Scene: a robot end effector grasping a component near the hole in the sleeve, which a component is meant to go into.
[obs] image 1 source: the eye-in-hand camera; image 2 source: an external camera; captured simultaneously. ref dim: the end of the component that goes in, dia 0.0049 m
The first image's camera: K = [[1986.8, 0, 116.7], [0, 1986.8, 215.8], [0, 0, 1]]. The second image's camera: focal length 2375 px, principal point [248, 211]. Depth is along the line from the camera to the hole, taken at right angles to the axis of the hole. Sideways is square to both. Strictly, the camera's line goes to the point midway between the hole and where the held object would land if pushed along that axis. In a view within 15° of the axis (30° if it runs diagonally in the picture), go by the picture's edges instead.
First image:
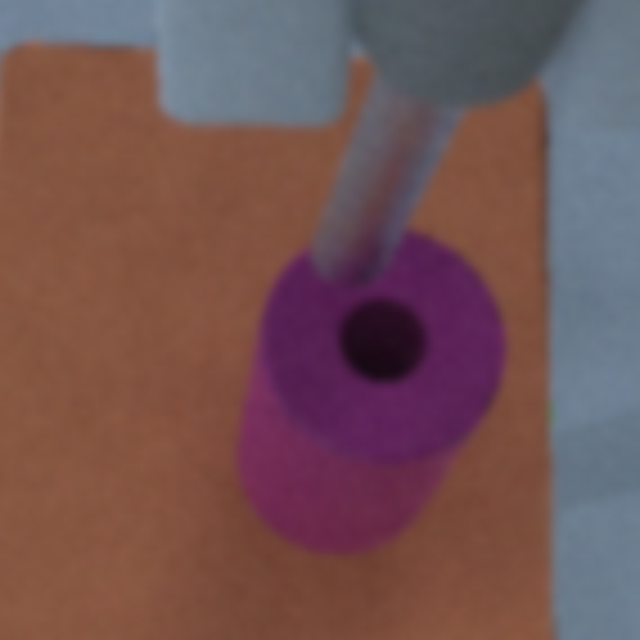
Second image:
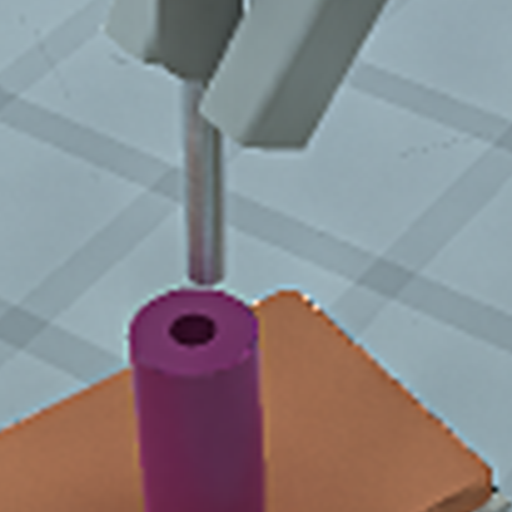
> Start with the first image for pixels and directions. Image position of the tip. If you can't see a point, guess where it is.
[348, 253]
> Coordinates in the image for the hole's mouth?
[382, 340]
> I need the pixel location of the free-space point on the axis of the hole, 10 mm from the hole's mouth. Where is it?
[401, 294]
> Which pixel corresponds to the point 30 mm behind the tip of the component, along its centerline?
[433, 61]
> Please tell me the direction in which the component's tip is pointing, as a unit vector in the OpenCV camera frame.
[-0.03, 0.34, 0.94]
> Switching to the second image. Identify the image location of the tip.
[206, 275]
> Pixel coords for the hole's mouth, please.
[193, 329]
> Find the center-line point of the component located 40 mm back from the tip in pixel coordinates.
[200, 23]
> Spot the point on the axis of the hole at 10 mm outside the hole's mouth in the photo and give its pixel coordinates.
[189, 270]
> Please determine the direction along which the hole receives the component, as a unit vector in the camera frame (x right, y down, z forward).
[0.03, 0.75, 0.66]
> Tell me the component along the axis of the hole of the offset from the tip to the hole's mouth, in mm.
5 mm
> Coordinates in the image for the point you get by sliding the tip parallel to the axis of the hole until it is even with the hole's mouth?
[208, 303]
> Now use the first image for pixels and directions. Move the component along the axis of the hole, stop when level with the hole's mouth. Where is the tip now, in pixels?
[341, 276]
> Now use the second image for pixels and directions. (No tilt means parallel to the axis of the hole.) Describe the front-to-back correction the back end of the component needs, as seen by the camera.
Leaning away from the camera
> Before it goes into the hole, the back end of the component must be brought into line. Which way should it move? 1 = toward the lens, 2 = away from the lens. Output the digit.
2
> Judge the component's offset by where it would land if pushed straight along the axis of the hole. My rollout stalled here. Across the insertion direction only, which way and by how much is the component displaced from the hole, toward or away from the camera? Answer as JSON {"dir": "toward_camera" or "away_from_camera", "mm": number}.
{"dir": "away_from_camera", "mm": 5}
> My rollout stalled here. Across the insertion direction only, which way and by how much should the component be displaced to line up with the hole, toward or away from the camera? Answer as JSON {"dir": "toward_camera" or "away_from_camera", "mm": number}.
{"dir": "toward_camera", "mm": 5}
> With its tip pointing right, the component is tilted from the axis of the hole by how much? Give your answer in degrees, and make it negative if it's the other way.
-2
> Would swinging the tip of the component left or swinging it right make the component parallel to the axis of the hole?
right
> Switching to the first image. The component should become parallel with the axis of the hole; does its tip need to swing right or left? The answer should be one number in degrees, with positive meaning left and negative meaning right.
-2
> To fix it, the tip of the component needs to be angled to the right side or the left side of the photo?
It needs to be angled to the right side.
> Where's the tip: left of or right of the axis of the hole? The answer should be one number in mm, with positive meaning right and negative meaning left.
-4
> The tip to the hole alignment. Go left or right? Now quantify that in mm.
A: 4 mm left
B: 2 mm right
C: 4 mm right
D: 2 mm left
C
